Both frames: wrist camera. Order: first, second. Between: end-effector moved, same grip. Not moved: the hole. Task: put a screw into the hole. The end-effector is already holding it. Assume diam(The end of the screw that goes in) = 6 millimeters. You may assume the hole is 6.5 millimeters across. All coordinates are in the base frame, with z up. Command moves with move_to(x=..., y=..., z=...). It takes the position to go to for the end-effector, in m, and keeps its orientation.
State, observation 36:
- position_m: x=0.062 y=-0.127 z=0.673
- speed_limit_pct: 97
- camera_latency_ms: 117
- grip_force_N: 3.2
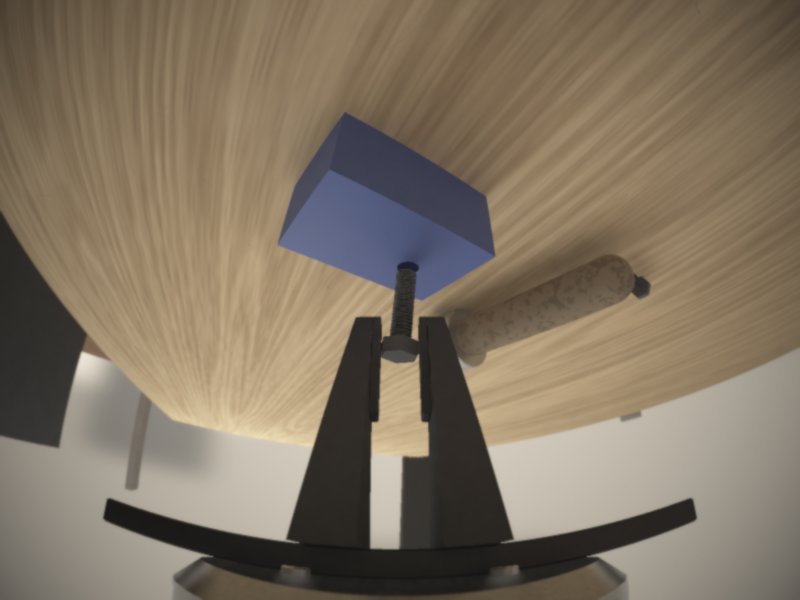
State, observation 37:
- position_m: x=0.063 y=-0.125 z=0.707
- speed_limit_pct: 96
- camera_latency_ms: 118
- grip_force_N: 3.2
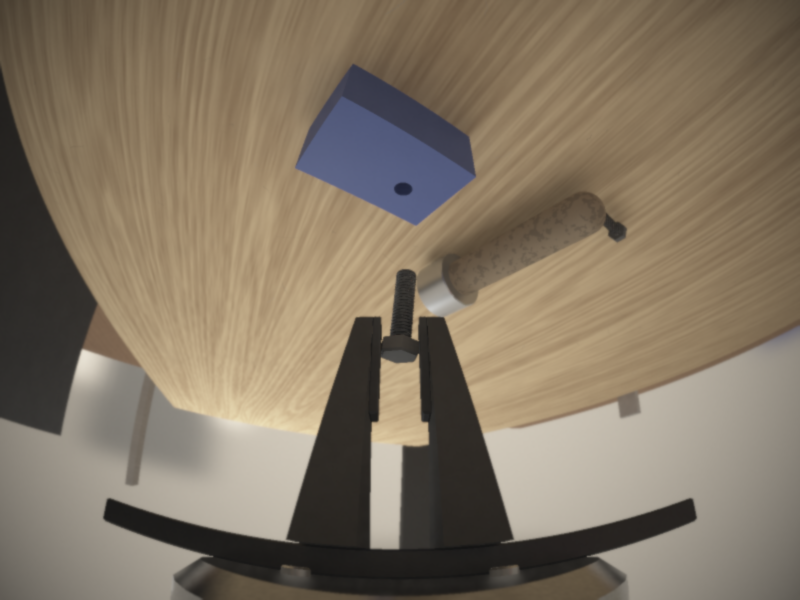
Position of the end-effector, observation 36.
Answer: x=0.062 y=-0.127 z=0.673
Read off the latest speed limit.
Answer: 96%
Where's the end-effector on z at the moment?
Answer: 0.707 m
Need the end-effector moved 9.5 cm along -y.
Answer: move_to(x=0.063, y=-0.220, z=0.707)
